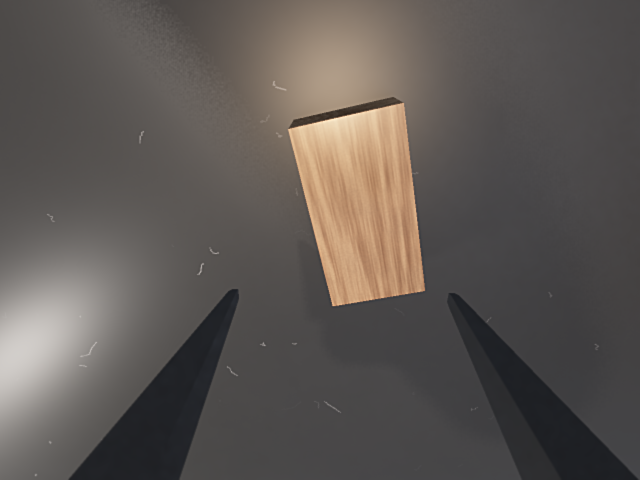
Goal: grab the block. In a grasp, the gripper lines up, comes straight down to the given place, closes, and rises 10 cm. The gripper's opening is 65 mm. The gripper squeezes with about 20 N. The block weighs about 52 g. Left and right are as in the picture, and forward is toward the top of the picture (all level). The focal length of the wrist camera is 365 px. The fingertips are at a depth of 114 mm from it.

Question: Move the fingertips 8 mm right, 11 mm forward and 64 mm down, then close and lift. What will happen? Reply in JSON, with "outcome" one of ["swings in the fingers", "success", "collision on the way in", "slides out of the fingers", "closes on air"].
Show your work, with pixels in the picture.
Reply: Open fingertips: (284, 193) and (427, 195)
Their height above the table: 7 mm
Way in: clear.
The fingers overlap it by 17 mm from their tips.
Width at the pads: 45 mm
Once gripped, the pads press on it about 15° from head-on.
Weight: about 52 g
Center of mass: (361, 207), 5 mm horizontally from the middle of where it's gripped
The pads can hold that.
Answer: {"outcome": "success"}
